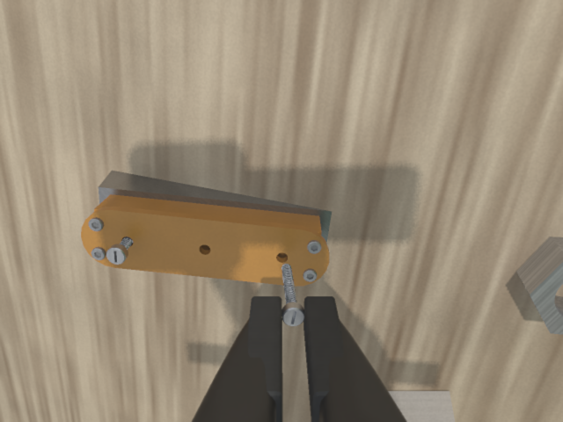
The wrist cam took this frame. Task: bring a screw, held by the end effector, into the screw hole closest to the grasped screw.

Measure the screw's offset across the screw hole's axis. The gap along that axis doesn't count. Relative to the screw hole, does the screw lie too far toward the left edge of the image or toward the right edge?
It lies too far toward the right edge.
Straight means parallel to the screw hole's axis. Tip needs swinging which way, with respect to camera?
Toward the camera.
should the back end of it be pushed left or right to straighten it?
left
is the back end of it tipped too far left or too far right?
right
